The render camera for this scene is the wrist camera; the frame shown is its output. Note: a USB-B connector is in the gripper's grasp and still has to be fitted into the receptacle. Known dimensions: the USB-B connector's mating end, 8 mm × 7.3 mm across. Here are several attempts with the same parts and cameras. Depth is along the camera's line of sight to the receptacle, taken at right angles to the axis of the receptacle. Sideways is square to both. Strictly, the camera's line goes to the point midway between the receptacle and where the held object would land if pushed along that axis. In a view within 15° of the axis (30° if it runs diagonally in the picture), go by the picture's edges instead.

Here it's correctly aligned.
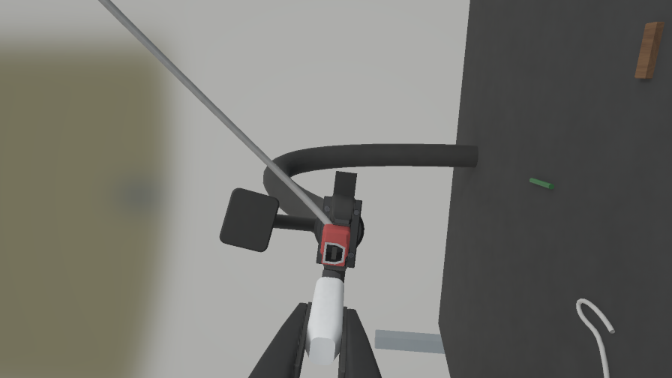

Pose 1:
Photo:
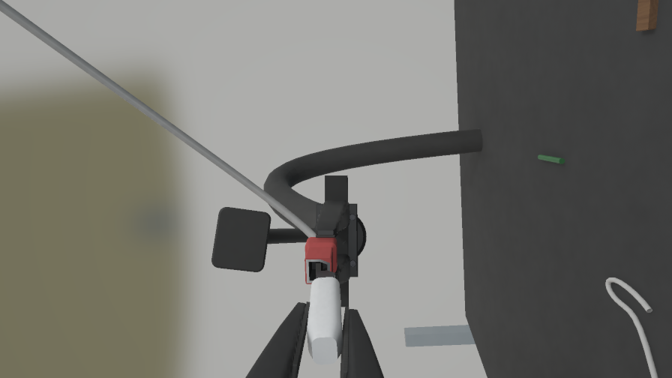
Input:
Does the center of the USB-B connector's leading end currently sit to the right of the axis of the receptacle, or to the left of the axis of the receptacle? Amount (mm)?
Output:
Right, 4 mm

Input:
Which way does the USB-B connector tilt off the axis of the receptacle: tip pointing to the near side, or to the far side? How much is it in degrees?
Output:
Far side, 1°

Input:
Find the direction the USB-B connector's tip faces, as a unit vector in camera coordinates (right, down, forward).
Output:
[-0.01, -0.22, 0.98]

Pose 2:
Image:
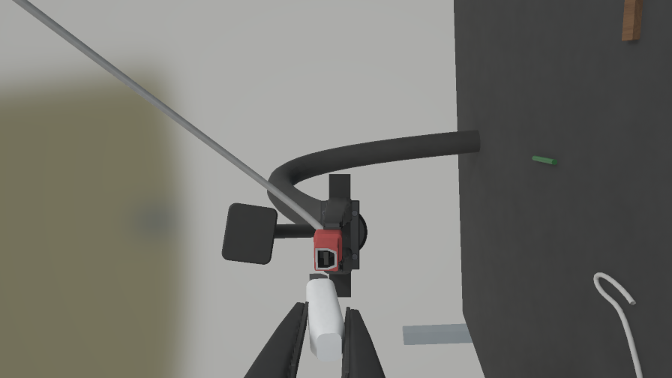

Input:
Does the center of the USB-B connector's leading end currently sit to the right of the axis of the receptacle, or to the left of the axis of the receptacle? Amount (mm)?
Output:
Left, 1 mm

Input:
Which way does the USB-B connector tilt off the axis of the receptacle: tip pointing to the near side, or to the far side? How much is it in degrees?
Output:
Far side, 4°

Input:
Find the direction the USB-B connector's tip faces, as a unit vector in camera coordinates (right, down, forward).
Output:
[-0.10, -0.17, 0.98]

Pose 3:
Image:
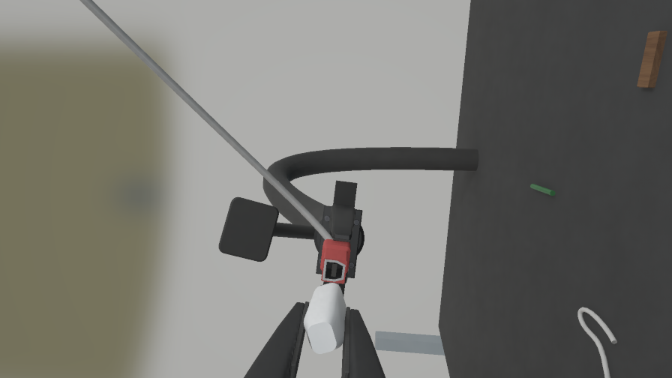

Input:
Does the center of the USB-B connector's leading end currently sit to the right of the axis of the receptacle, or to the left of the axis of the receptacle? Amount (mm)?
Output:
0 mm

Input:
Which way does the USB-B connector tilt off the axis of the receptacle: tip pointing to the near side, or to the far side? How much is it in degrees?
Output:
Far side, 11°

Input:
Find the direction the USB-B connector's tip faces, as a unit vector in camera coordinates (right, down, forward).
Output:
[0.05, -0.04, 1.00]

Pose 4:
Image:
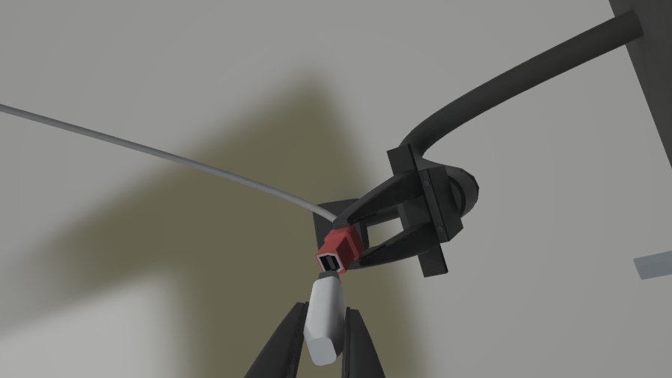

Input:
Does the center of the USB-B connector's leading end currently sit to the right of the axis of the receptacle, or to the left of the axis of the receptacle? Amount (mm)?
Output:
Right, 4 mm

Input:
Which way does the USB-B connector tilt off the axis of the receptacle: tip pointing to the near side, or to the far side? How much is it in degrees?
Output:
Far side, 17°

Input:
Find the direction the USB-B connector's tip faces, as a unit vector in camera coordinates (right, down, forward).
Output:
[0.04, -0.22, 0.97]
